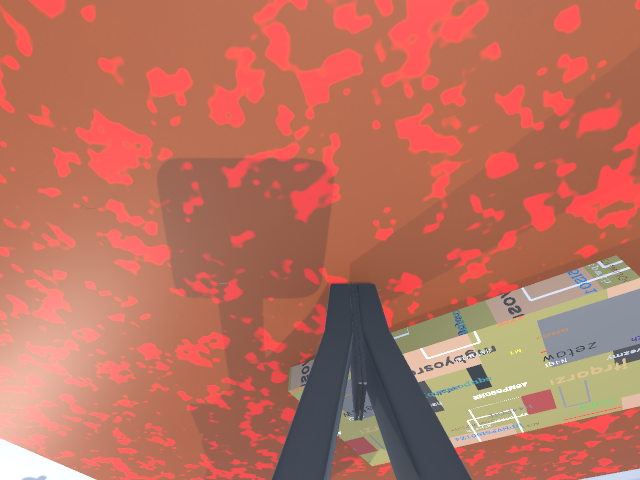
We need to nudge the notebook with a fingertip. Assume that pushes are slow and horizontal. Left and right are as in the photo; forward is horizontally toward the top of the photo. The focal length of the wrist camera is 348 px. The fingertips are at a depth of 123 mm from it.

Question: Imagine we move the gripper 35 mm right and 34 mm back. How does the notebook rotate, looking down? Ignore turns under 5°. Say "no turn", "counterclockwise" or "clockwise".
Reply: no turn

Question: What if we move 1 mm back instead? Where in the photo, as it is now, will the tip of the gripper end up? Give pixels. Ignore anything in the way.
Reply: (351, 305)
